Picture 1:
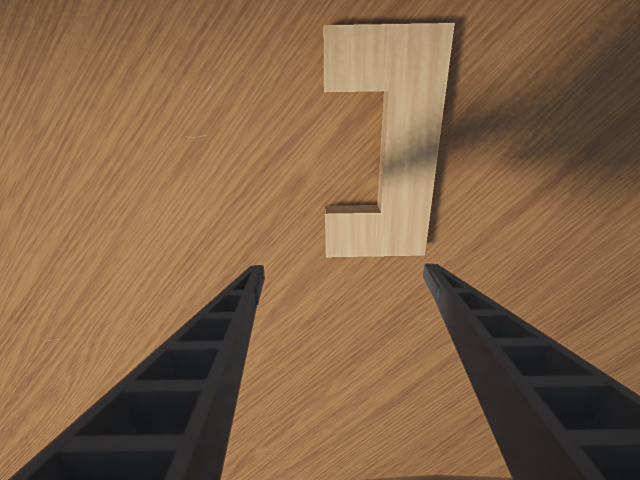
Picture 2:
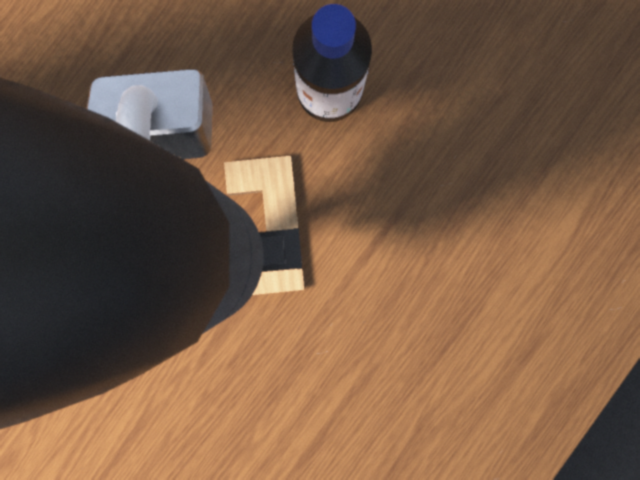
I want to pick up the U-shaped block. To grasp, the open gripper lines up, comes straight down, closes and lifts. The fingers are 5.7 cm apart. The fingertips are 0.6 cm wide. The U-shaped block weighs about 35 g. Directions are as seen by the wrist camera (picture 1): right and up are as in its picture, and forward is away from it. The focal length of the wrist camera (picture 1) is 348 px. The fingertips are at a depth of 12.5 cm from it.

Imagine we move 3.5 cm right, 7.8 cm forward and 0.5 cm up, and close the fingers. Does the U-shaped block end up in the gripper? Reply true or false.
false

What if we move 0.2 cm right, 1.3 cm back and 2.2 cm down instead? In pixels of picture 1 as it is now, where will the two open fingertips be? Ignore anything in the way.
(264, 343) and (441, 341)

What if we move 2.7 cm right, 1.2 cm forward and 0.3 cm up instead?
(339, 261) and (483, 260)

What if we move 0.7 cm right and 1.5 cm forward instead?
(288, 268) and (430, 267)

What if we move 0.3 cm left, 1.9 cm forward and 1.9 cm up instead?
(264, 222) and (402, 221)

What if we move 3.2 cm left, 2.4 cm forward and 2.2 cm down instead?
(199, 319) and (332, 317)

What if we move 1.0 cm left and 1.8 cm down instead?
(237, 321) and (396, 319)

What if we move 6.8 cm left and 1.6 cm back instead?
(40, 276) and (223, 274)

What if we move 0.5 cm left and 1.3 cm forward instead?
(255, 268) and (400, 267)
